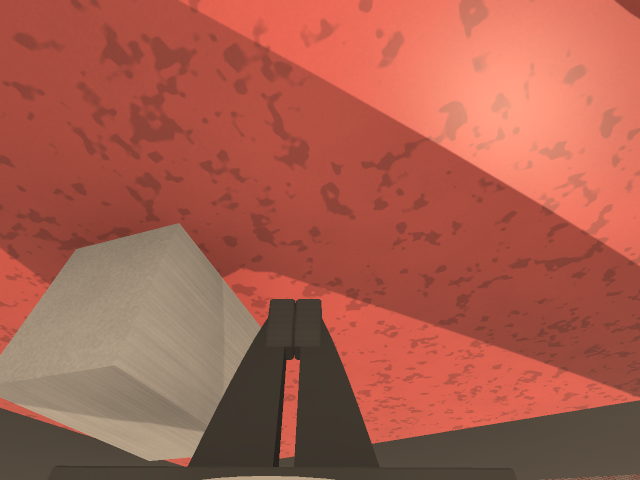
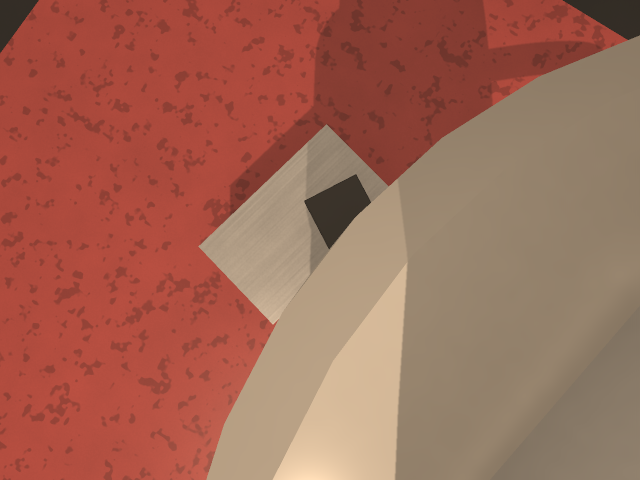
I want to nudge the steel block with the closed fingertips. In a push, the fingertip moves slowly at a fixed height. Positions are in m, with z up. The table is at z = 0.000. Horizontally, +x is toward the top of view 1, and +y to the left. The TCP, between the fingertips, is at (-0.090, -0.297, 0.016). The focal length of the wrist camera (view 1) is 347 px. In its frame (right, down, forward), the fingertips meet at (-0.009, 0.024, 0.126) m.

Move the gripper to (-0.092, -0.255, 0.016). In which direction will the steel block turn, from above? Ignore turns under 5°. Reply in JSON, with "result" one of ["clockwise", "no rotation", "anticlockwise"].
{"result": "anticlockwise"}

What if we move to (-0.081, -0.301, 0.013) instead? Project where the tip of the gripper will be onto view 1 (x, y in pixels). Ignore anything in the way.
(306, 283)

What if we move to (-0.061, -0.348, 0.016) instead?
(459, 250)

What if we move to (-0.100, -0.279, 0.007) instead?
(253, 303)
